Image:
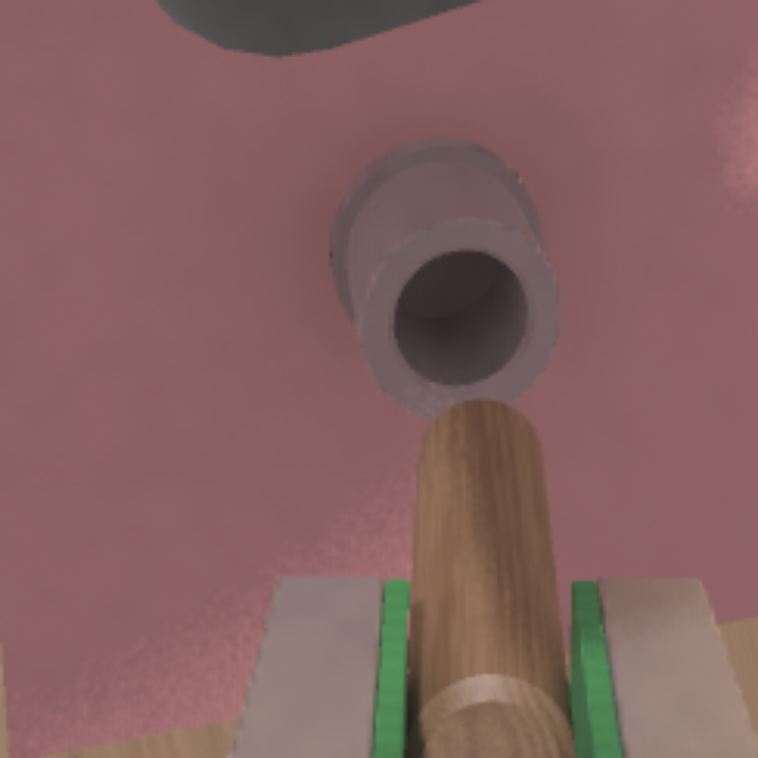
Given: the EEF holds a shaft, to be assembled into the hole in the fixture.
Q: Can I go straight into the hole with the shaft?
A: Not yet. Swing the shaft's rear end 8° to the right and 3° away from the viewer, pivoting on its tip. Move the shaft 2.9 mm to the right and 7.3 mm toward the viewer. Then push it straight in.
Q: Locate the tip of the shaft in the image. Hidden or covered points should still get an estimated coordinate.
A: (480, 456)
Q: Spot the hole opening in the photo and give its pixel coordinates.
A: (462, 321)
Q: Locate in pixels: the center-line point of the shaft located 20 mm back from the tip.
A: (483, 561)
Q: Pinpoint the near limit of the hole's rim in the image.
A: (441, 258)
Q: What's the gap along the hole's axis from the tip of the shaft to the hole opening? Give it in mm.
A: 17.0 mm
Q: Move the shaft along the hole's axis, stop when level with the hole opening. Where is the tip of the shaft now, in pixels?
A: (457, 384)
